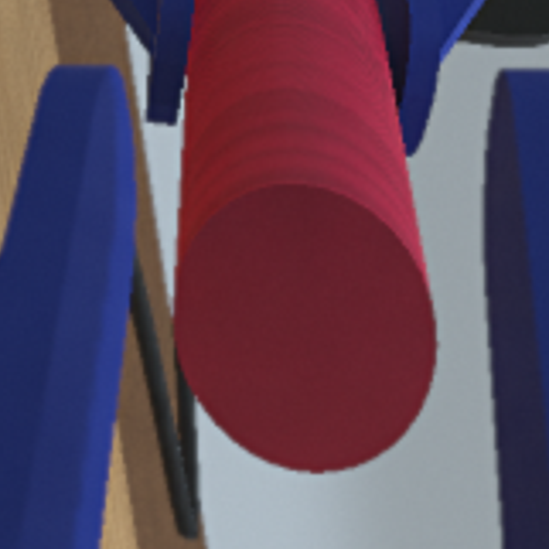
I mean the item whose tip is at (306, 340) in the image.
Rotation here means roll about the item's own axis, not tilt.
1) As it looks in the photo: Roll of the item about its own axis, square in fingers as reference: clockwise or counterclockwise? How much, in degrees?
20 degrees counterclockwise

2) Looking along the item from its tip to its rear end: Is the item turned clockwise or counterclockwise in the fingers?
counterclockwise

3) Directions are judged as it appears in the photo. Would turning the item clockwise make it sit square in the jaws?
yes

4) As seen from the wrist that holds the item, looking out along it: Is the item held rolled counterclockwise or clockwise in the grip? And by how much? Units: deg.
20 degrees clockwise
